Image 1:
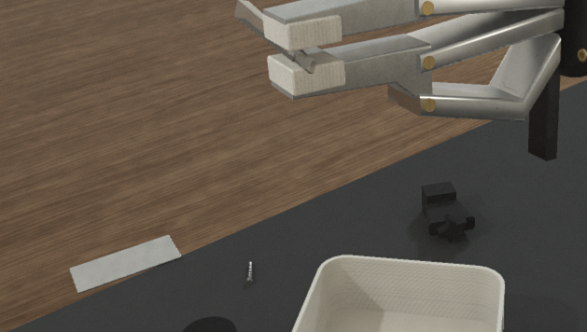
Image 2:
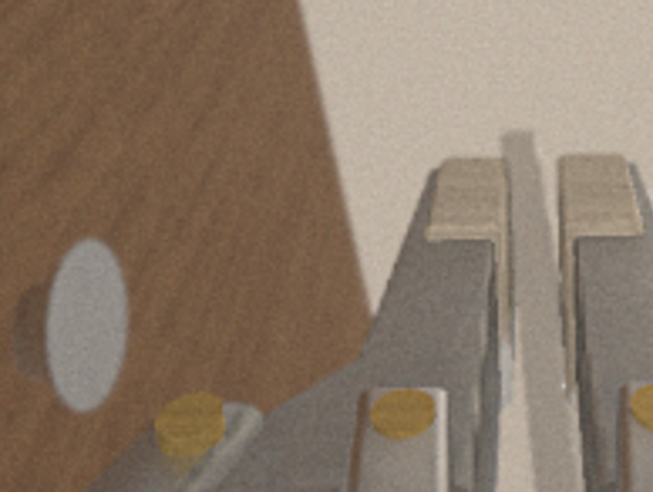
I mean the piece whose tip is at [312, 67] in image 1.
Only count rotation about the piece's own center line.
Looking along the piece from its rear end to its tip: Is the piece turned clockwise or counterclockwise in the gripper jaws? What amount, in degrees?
counterclockwise, 17.3 deg
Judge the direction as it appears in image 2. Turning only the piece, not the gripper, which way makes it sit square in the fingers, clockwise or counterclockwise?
counterclockwise
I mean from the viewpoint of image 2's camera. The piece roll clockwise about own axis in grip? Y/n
yes
